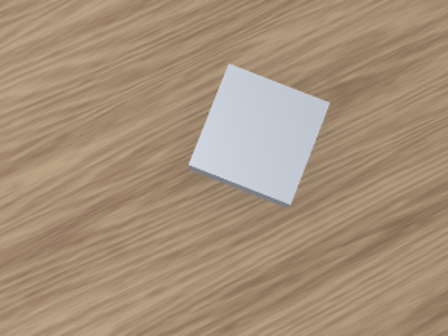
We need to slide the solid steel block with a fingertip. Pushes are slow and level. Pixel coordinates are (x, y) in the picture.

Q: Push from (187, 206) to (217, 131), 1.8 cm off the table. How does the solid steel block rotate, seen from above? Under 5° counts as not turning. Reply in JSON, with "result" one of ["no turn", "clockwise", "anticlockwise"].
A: {"result": "clockwise"}
